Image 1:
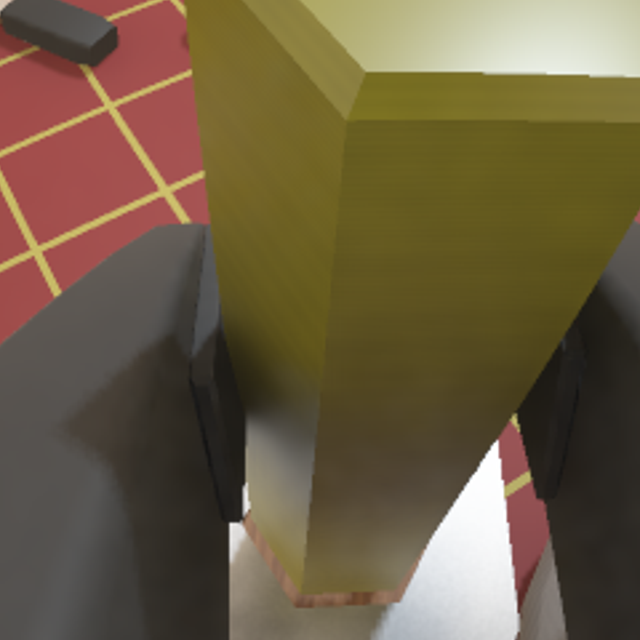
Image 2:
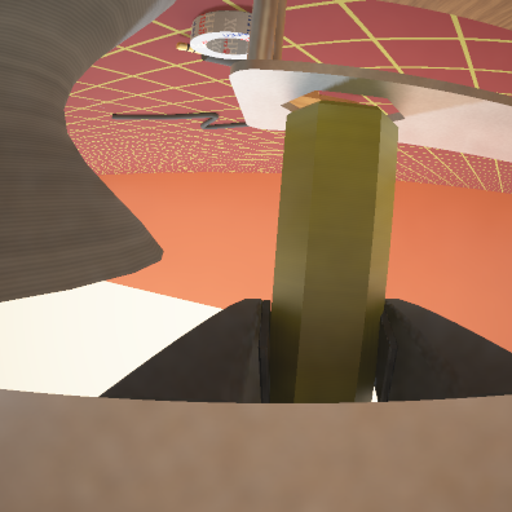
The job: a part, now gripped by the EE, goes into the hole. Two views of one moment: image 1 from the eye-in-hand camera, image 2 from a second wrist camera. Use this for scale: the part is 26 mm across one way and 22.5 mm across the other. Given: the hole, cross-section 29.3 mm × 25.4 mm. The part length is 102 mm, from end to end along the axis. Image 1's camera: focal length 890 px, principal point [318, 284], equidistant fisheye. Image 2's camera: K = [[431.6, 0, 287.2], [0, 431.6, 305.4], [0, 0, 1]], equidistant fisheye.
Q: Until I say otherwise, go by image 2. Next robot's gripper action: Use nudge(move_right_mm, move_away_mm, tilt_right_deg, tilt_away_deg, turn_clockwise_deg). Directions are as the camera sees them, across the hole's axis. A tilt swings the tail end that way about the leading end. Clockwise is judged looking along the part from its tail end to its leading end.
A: nudge(0.0, 0.0, 0, 0, 0)
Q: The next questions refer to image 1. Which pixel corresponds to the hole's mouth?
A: [342, 519]
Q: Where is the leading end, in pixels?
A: [342, 517]
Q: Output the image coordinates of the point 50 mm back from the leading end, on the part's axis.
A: [375, 382]
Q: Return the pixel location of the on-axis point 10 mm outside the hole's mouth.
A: [346, 501]
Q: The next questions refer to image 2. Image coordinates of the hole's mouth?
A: [343, 110]
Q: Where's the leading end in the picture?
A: [343, 115]
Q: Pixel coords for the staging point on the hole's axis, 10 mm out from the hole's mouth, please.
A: [341, 152]
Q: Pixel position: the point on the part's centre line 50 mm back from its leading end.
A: [326, 330]
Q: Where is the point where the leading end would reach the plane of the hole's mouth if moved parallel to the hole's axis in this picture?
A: [344, 111]
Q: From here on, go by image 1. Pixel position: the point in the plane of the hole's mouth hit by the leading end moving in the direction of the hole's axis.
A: [342, 519]
